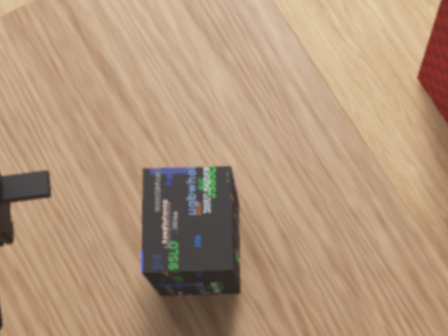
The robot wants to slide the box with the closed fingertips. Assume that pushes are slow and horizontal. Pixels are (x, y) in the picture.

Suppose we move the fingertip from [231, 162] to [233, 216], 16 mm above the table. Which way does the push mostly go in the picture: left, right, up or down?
down

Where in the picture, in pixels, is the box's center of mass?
[194, 234]

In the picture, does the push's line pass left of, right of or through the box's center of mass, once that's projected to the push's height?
Right of it

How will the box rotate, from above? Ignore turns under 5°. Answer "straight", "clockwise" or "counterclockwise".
clockwise
